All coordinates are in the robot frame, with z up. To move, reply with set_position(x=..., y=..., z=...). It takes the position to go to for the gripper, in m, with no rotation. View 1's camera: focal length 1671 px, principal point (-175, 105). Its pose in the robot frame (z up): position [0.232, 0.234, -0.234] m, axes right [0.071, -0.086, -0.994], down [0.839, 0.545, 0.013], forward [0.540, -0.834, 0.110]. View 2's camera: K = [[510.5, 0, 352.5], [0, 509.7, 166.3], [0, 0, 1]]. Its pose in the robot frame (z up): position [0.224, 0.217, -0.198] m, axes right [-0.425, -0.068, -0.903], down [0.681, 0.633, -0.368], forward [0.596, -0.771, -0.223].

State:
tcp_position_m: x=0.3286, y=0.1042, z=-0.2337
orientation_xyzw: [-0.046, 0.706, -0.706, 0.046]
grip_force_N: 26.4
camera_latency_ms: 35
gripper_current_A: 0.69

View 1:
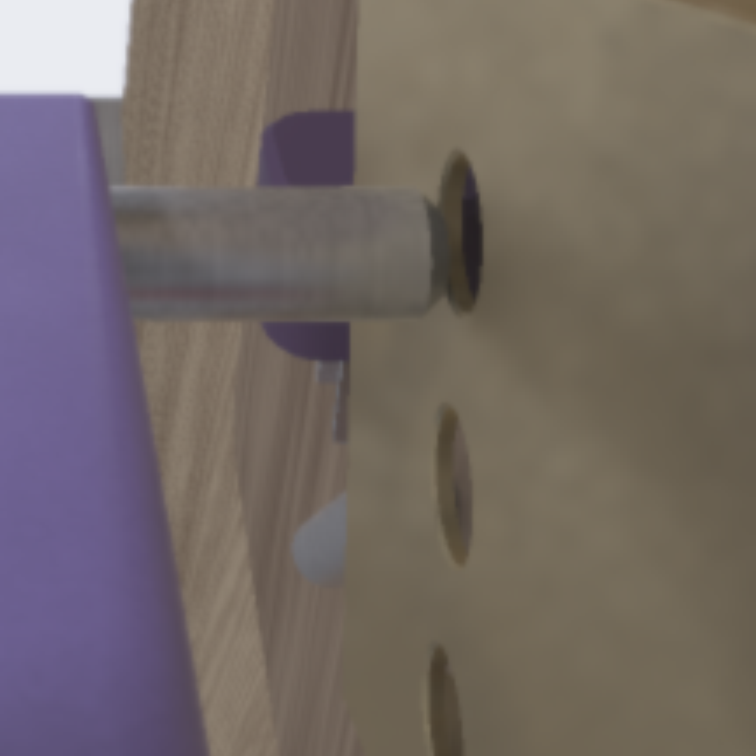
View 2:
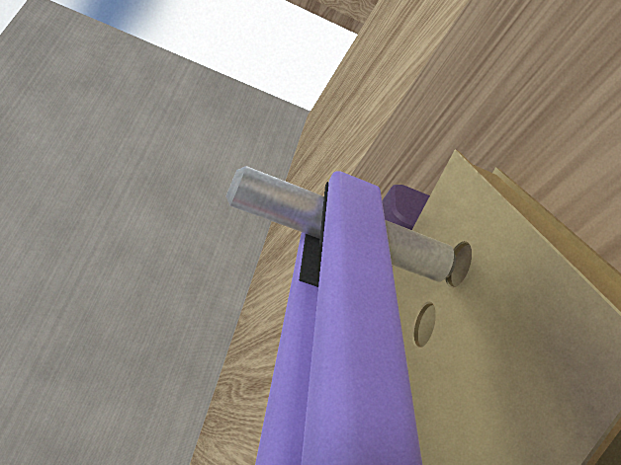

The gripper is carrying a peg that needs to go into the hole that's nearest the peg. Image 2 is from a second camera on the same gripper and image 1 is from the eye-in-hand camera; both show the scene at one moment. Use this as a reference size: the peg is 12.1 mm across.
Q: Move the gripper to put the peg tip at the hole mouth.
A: set_position(x=0.3254, y=0.1056, z=-0.2348)
